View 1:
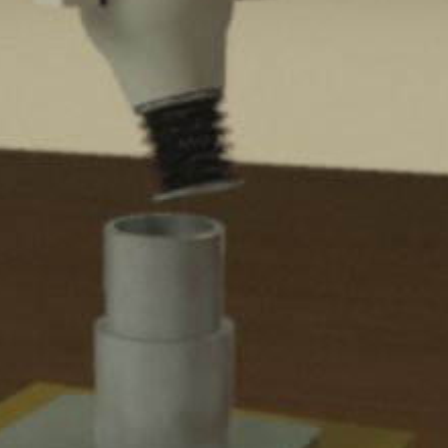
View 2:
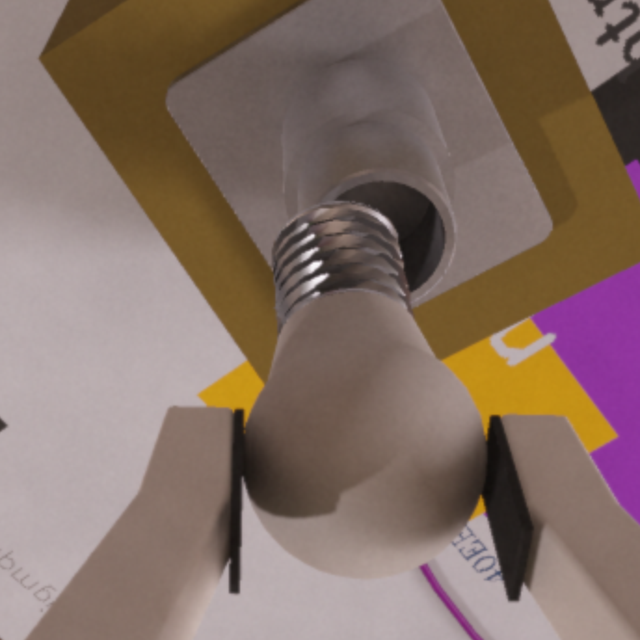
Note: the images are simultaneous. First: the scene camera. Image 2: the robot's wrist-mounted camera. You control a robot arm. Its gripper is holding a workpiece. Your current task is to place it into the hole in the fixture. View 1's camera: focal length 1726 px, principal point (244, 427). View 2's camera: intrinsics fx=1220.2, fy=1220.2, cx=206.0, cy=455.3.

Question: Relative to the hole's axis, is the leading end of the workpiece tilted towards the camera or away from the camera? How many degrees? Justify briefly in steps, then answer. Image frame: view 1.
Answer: If it were straight, the workpiece would be seen about 79° from end-on
It's seen about 91° from end-on
Its back end leans 91 - 79 = 12° away from the camera, so its leading end points towards the camera
Final answer: 12 degrees towards

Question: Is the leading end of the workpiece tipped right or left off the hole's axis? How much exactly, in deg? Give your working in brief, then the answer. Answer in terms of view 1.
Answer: Leading end at (199, 194)
30 mm back along its center line: (162, 24)
If it were straight, that would be at (200, 20)
The difference has a component of 38.1 px left
At about 5.8 px/mm, that's 38.1 / 5.8 = 6.6 mm
Its back end leans asin(6.6 / 30) = 13° that way, so its leading end points right
Final answer: 13 degrees right
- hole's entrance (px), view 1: (164, 225)
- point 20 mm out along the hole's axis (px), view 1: (164, 111)
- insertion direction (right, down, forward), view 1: [-0.01, 0.95, 0.32]
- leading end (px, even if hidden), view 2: (334, 247)
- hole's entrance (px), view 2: (378, 243)
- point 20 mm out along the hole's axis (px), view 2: (391, 313)
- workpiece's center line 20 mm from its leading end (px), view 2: (349, 360)
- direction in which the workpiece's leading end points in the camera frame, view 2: [-0.03, -0.78, 0.62]
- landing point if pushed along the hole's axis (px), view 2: (332, 231)
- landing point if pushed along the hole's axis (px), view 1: (199, 223)

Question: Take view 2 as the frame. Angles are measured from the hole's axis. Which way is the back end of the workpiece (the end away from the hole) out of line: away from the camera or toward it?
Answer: Away from the camera
